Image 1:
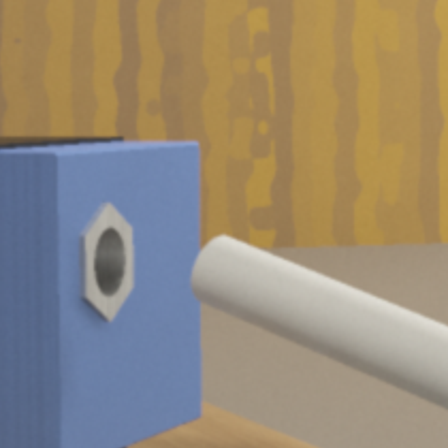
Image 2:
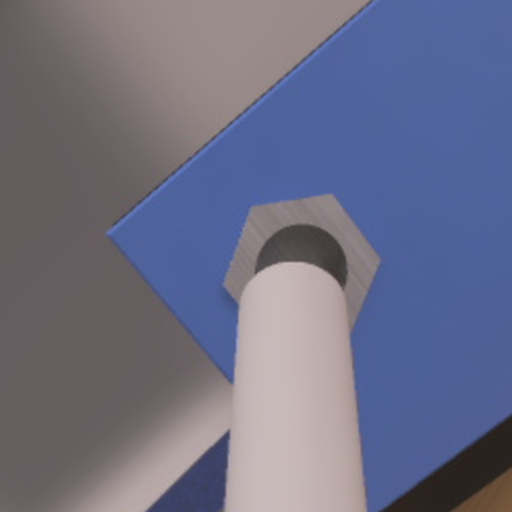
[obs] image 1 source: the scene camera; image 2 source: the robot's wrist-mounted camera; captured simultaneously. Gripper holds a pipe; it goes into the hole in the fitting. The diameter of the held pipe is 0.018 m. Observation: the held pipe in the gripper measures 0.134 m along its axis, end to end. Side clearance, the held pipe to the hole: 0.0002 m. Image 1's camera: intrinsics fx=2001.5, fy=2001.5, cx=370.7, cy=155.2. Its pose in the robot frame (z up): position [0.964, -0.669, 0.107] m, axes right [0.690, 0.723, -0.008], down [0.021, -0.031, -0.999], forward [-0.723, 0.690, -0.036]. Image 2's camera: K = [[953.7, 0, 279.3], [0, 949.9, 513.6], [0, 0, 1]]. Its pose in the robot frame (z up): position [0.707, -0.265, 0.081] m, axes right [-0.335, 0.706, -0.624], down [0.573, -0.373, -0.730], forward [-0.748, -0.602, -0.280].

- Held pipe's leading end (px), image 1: [214, 269]
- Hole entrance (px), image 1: [110, 262]
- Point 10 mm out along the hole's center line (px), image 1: [144, 263]
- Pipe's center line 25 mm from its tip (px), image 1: [290, 301]
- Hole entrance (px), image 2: [301, 272]
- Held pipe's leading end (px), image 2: [292, 311]
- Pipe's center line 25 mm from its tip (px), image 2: [293, 396]
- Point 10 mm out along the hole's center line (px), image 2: [304, 277]
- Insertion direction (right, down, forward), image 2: [-0.03, -0.34, 0.94]
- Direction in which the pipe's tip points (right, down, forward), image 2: [0.00, -0.67, 0.75]
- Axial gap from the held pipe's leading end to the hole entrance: 32 mm
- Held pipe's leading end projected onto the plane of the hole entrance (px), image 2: [286, 289]
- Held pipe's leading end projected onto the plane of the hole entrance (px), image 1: [102, 266]

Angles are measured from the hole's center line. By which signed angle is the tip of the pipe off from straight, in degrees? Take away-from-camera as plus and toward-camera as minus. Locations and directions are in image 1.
+14°

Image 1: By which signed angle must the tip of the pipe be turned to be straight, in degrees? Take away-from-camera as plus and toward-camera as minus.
-14°

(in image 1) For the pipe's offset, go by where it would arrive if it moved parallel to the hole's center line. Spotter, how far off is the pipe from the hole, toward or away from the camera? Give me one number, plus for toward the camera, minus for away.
+4 mm

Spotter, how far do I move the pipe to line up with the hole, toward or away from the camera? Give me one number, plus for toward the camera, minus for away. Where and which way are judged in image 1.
-4 mm

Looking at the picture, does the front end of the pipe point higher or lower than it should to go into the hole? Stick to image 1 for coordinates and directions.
higher

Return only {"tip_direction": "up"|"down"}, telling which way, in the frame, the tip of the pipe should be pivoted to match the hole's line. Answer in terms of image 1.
{"tip_direction": "down"}

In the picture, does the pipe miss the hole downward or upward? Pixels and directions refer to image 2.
It misses downward in the picture.

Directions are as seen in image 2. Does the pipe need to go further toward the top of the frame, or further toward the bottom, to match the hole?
Further toward the top
